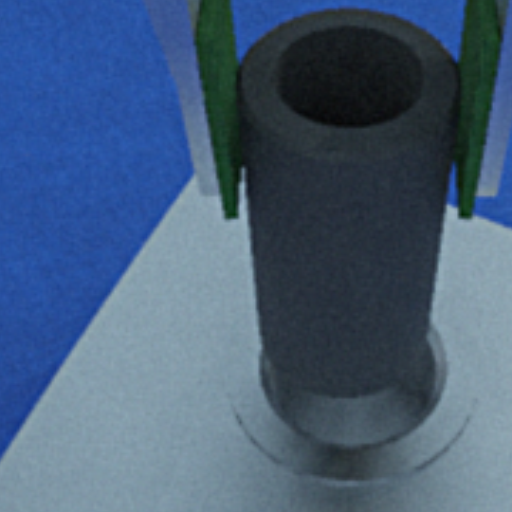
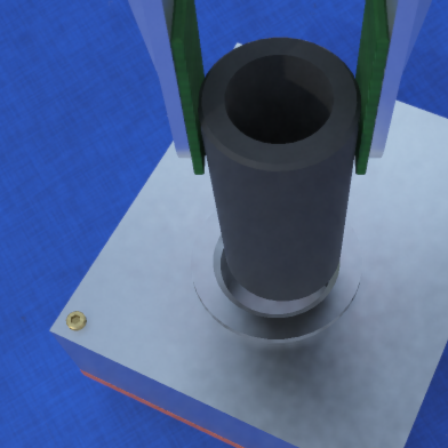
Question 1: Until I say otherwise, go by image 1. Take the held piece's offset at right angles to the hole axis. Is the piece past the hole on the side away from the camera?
Yes
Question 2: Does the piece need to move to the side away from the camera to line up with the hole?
No
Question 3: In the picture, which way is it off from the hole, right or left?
left
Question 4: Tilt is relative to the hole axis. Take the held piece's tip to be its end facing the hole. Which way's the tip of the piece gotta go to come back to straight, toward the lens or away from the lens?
Away
